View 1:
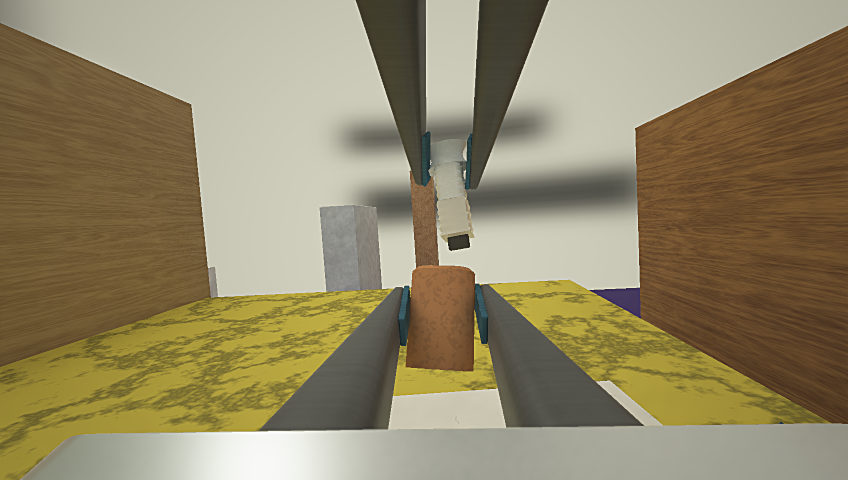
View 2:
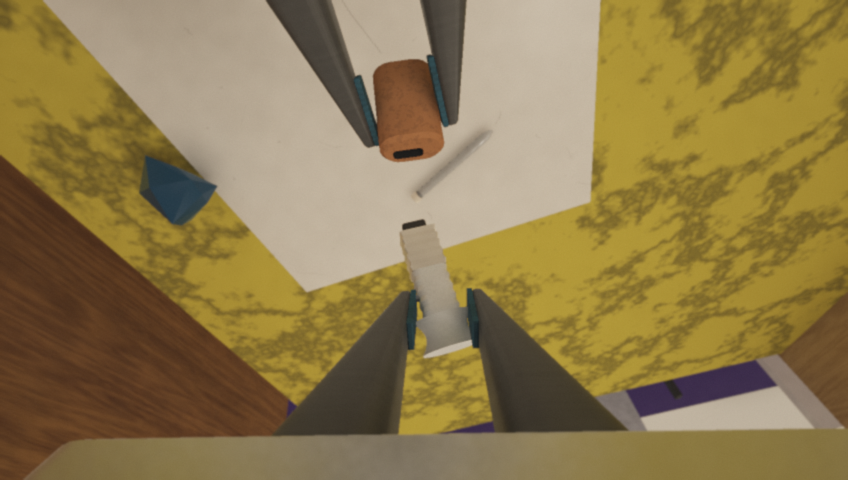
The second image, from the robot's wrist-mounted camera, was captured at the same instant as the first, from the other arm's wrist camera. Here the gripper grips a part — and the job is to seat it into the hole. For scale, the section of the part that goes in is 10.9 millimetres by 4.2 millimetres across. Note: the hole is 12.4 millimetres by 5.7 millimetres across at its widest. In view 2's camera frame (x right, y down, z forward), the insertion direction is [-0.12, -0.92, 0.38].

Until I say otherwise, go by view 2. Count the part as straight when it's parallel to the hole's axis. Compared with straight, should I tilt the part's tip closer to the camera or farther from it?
Closer to the camera.
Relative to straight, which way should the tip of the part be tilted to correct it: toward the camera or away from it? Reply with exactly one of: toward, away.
toward
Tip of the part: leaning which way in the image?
Left
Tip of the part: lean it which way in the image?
Right
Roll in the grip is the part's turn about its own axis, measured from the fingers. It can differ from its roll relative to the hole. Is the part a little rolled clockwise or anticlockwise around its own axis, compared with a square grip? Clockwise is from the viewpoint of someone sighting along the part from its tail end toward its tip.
clockwise
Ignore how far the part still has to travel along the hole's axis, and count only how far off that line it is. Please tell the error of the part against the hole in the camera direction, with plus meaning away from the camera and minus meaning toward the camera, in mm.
+27.0 mm
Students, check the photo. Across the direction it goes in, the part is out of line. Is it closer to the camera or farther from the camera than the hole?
Farther
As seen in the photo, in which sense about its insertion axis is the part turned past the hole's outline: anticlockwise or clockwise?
clockwise
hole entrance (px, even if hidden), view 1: x=448, y=270
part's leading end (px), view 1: x=459, y=248
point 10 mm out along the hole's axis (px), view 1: x=449, y=248
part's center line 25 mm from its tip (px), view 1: x=453, y=202
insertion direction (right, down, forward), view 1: [-0.06, 0.95, -0.32]
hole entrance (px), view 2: x=408, y=153
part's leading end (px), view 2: x=413, y=223
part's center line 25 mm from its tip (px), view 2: x=428, y=272
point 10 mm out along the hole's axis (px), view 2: x=411, y=174
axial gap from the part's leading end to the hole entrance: 18.5 mm
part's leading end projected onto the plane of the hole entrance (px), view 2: x=408, y=188
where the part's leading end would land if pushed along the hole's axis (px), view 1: x=458, y=284
